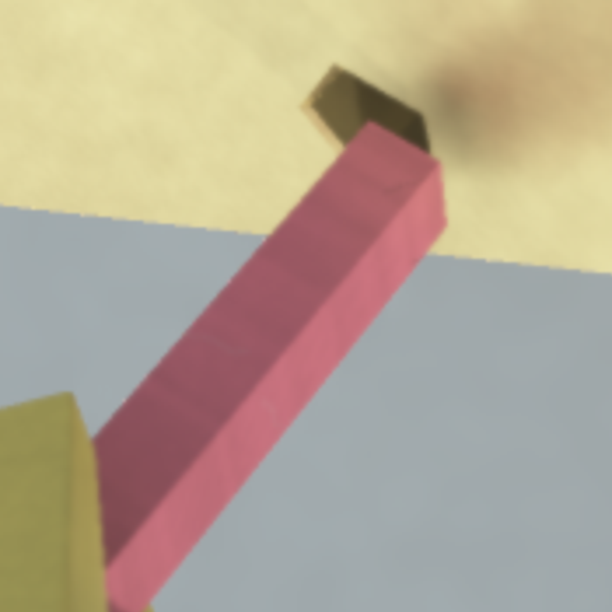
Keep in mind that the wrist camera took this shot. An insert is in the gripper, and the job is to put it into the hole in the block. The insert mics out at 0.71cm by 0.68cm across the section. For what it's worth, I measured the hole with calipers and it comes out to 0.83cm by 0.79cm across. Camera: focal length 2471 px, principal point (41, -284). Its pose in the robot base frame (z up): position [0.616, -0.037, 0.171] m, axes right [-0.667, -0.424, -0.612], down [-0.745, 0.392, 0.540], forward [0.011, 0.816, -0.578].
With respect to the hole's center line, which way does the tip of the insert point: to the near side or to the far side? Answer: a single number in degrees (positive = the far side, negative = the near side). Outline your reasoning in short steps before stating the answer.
If it were straight, the insert would be seen about 57° from end-on
It's seen about 49° from end-on
Its tail end leans 57 - 49 = 8° to the near side, so its tip points to the far side
=> 8
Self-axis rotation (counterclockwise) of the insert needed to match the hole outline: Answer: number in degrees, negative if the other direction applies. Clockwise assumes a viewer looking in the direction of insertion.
1
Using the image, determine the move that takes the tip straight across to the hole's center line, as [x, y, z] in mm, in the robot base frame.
[1.8, 3.1, 0.0]
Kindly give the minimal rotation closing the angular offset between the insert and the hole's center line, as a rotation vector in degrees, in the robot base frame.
[-7, -2, 0]
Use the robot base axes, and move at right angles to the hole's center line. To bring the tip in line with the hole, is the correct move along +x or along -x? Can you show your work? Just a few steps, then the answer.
Move right ≈ -2.5 mm, along [-0.97, -0.25, 0.00]
Move to the far side ≈ 2.5 mm, along [-0.25, 0.97, 0.00]
x: -2.5 × -0.97 + 2.5 × -0.25 = 1.8 mm
=> +x
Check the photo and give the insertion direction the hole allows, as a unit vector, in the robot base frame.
[0.00, 0.00, -1.00]
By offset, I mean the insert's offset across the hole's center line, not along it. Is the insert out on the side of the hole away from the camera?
No
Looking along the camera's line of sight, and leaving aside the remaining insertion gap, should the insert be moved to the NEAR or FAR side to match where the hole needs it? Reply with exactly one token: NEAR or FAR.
FAR
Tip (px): (394, 178)
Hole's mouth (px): (371, 132)
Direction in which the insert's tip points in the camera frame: [0.58, -0.46, 0.67]
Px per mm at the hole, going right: 18.4
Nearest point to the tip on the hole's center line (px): (342, 167)
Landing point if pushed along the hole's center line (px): (423, 143)
